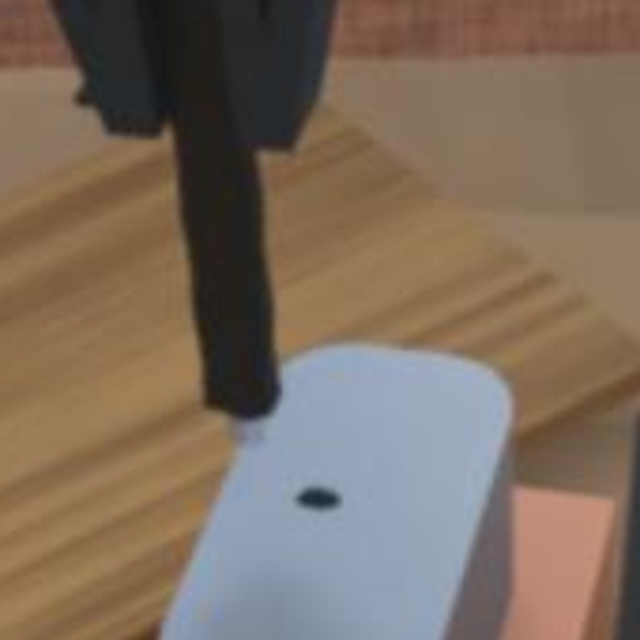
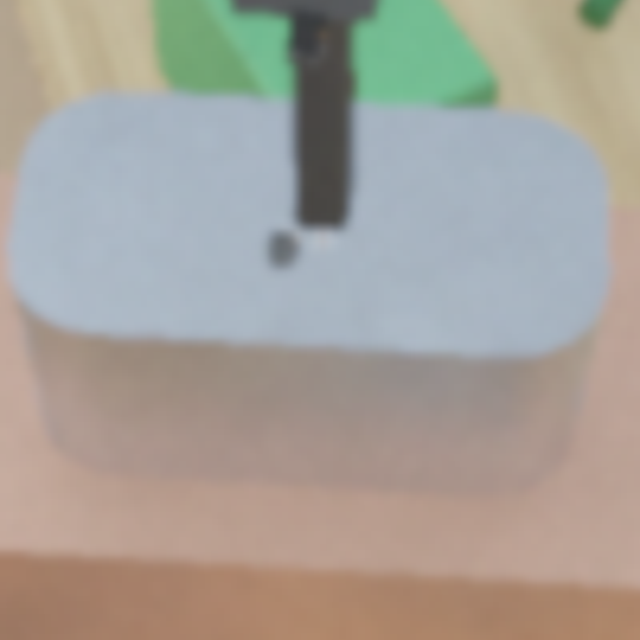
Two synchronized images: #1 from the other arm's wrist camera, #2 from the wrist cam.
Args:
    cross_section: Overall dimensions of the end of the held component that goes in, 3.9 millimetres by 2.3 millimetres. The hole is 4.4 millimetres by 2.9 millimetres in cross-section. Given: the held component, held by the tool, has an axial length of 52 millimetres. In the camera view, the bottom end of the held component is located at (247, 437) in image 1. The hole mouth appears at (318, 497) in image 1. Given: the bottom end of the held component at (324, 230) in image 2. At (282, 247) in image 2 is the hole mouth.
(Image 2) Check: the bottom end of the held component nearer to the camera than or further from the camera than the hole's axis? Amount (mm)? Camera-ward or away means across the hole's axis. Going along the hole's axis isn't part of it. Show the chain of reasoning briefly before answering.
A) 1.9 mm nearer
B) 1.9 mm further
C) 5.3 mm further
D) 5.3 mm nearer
Image 2: tip at (324, 230), hole at (282, 247)
Image 1: tip at (247, 437), hole at (318, 497)
Let g be the gap along the axis, d the offset away from image 2's camera, and s the offset to the right in image 2
s ≈ 3.5 mm
In image 2 it looks 1.3 mm out along the axis: 0.56 g + 0.83 d - 0.01 s = 1.3
In image 1 it looks 6.1 mm out along the axis: 0.73 g - 0.17 d - 0.66 s = 6.1
Solving: g = 10.3 mm, d = -5.3 mm
Answer: D
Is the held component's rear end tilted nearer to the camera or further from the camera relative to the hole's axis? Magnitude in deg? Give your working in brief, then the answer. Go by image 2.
If it were straight, the held component would be seen about 35° from end-on
It's seen about 35° from end-on
Its rear end leans 35 - 35 = 0°
Answer: 0 degrees
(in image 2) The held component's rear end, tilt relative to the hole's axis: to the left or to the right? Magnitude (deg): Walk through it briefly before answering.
Tip at (324, 230)
20 mm back along its center line: (323, 70)
If it were straight, that would be at (326, 70)
The difference has a component of 2.9 px to the left
At about 13.97 px/mm, that's 2.9 / 13.97 = 0.2 mm
Its rear end leans asin(0.2 / 20) = 1° that way, so its tip points to the right
Answer: 1 degree left
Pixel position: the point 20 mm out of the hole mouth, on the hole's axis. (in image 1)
(303, 335)
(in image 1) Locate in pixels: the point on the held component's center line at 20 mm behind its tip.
(228, 263)
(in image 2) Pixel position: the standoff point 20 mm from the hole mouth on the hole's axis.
(279, 100)
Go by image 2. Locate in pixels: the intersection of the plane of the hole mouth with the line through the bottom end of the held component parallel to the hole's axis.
(323, 300)
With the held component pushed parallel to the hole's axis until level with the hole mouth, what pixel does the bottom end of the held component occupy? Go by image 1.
(256, 517)
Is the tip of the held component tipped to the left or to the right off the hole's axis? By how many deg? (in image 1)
0 degrees
